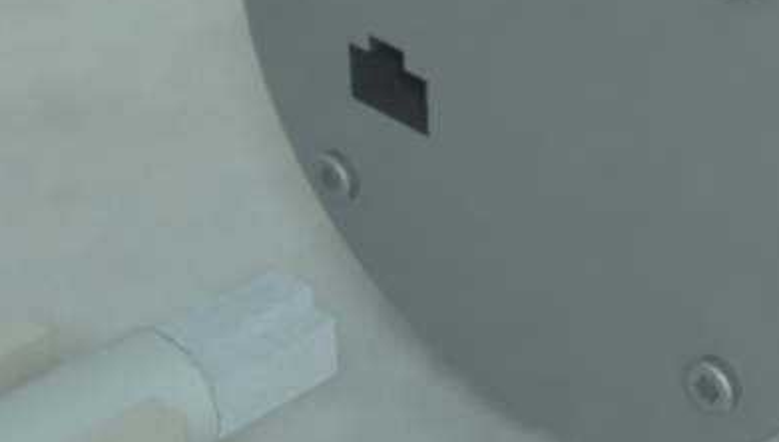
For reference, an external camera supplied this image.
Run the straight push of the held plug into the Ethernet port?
No. Swing the held plug's back end 2 deg to the near side, pivoting on its leading end. Shift the held plug 17 mm toward the top of the picture. Then slide it straight in.
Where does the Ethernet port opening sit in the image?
(388, 89)
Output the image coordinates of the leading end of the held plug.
(300, 320)
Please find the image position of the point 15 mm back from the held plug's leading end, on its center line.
(177, 386)
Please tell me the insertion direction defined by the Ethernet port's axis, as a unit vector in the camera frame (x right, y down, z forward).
[0.65, -0.40, 0.64]
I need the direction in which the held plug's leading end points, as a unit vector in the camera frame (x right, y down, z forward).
[0.69, -0.39, 0.61]
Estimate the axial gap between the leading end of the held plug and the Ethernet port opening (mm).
23 mm
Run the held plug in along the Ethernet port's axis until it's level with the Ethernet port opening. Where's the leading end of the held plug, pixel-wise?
(462, 225)
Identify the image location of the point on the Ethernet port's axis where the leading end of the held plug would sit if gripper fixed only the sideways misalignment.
(220, 174)
